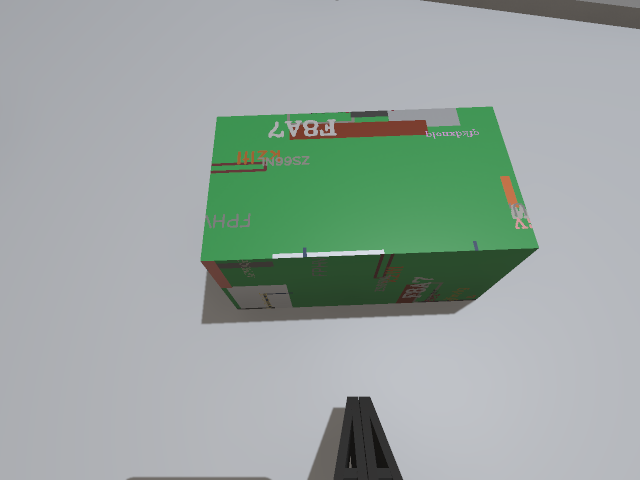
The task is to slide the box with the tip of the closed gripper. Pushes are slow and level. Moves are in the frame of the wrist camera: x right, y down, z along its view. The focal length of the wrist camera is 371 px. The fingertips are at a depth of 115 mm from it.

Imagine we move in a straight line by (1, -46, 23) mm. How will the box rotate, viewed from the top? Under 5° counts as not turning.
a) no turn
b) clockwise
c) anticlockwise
a

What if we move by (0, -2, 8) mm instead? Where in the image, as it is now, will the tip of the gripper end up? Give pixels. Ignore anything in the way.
(355, 397)

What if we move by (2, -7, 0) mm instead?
(363, 392)
